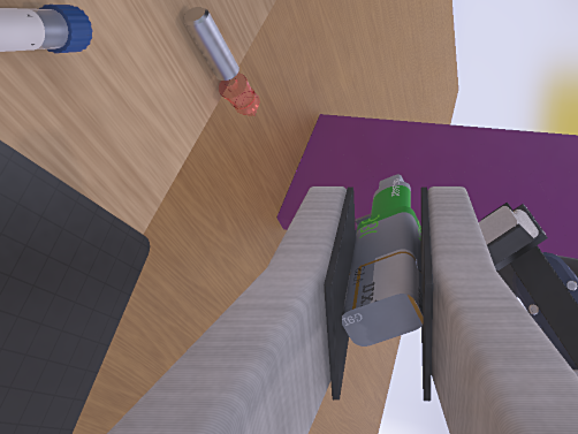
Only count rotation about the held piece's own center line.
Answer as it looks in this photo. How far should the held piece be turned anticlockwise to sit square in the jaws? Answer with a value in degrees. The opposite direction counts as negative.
-23

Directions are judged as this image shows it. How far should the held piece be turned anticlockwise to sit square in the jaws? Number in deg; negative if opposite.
-23
